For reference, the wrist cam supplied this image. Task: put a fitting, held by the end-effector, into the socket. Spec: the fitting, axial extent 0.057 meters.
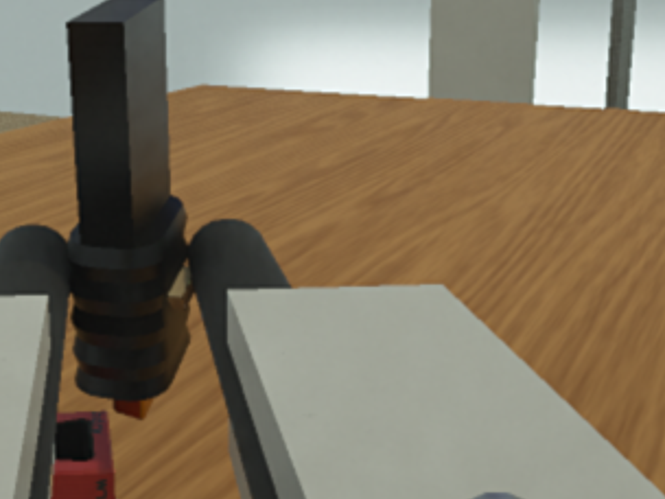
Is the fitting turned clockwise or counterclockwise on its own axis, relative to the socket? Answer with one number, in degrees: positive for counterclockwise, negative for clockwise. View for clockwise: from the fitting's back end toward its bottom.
-20
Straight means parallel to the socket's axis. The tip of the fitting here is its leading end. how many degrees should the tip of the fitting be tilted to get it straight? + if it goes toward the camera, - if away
+6°
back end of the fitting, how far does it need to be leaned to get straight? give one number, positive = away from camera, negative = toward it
+6°
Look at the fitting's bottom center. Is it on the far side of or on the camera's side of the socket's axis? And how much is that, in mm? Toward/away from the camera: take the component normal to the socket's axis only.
Far side, 4.8 mm
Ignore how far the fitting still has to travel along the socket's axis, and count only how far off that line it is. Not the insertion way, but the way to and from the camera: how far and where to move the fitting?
4.8 mm closer to the camera
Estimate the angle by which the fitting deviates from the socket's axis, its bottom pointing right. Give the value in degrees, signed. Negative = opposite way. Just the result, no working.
+1
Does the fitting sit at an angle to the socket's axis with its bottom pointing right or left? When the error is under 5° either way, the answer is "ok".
ok
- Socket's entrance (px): [67, 439]
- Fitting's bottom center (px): [136, 399]
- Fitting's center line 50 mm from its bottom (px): [120, 60]
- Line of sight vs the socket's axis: 62°
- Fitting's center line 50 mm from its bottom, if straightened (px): [127, 54]
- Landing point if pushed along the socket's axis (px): [137, 421]
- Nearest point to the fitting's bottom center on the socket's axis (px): [66, 417]
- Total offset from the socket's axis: 11.1 mm
